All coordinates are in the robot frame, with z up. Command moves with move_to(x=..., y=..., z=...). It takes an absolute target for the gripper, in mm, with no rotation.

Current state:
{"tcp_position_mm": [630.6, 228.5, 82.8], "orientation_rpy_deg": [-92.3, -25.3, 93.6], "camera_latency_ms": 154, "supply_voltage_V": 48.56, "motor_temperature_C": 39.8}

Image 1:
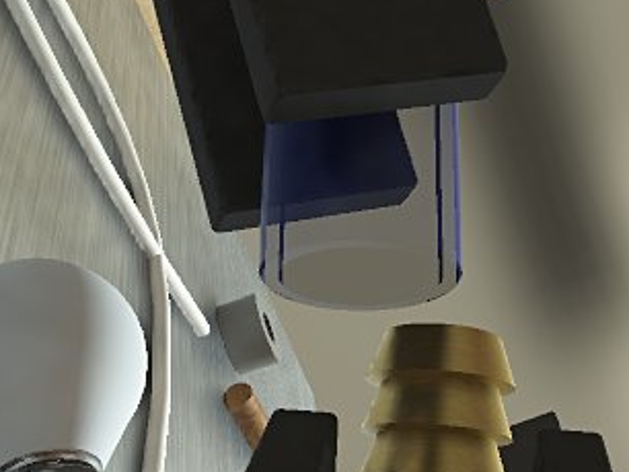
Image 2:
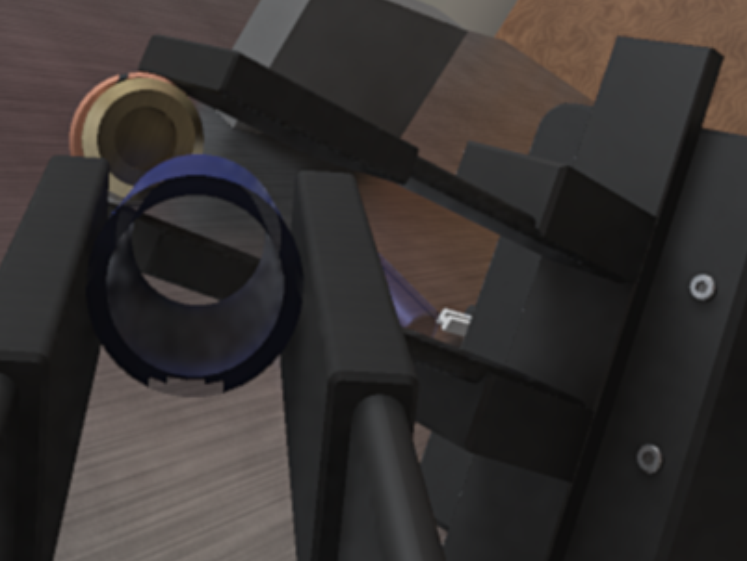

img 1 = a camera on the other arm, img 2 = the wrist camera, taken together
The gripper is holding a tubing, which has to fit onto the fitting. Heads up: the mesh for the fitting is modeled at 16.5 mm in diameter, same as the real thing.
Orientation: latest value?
[-92.3, -25.3, 93.6]
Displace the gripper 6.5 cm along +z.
move_to(x=630.6, y=228.5, z=147.8)
